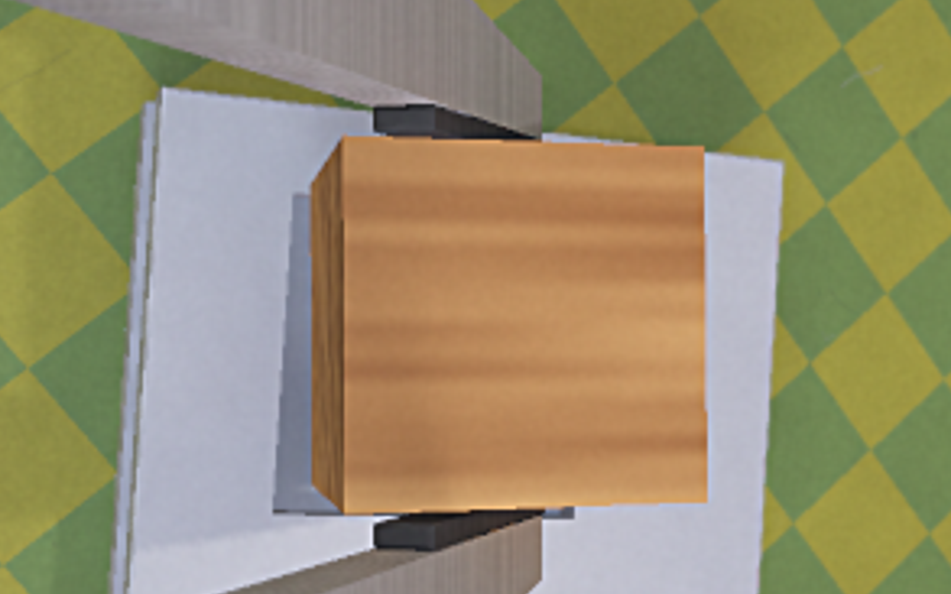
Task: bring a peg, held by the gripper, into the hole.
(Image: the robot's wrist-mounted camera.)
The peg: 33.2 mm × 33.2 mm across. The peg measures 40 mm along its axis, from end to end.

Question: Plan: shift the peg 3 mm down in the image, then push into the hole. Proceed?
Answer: Not yet. Swing the peg's back end 8 degrees away from the camera, pivoting on its leading end. Turn it 4 degrees clockwise, as seen from its back end. Then make that move, and slide it straight in.
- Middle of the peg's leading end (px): [461, 333]
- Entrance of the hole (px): [439, 362]
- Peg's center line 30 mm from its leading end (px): [510, 327]
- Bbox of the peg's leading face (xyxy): [310, 184, 605, 485]
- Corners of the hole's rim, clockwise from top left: [293, 192], [592, 221], [574, 519], [272, 514]
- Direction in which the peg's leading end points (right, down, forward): [-0.30, 0.03, 0.95]
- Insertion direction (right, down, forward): [-0.43, -0.01, 0.90]
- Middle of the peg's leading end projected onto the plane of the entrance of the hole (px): [433, 333]
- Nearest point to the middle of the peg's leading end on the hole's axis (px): [467, 364]
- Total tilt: 8 degrees
